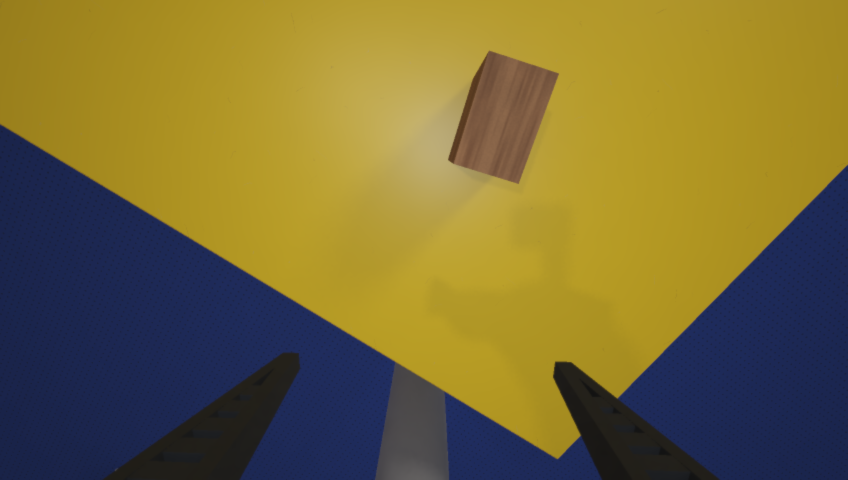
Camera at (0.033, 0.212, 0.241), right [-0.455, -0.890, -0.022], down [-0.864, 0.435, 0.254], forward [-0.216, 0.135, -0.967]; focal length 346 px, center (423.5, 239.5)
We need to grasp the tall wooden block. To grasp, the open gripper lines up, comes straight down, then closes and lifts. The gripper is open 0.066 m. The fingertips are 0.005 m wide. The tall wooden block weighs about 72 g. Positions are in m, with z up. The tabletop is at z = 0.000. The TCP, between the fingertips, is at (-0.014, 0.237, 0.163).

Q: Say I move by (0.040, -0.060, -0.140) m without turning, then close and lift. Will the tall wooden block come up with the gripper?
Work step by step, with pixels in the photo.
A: Open fingertips: (434, 132) and (543, 135)
Their height above the table: 0.023 m
Way in: clear.
The fingers overlap it by 0.043 m from their tips.
Width at the pads: 0.037 m
Once gripped, the pads press on it about 15° from head-on.
Weight: about 72 g
Center of mass: (492, 124), 0.005 m horizontally from the middle of where it's gripped
The pads can hold that.
Answer: Yes.
